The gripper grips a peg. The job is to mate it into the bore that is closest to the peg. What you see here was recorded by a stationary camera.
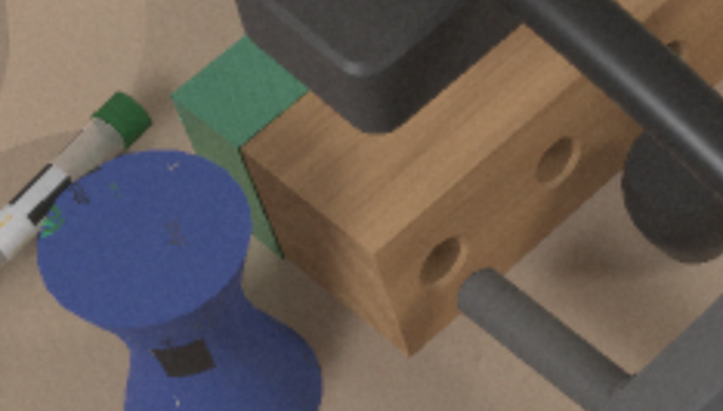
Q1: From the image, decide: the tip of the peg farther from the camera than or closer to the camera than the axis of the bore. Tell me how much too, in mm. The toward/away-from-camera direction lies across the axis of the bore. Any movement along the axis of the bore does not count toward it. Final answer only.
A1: Closer, 0.1 mm

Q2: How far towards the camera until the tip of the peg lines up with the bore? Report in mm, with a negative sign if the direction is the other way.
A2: -0.1
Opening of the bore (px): (443, 263)
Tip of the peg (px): (473, 287)
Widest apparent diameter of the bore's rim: 56 px
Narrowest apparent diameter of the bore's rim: 28 px
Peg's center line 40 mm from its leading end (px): (591, 379)
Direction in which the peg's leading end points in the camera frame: [-0.75, -0.56, 0.35]
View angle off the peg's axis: 61°
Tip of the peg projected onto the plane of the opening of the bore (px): (443, 263)
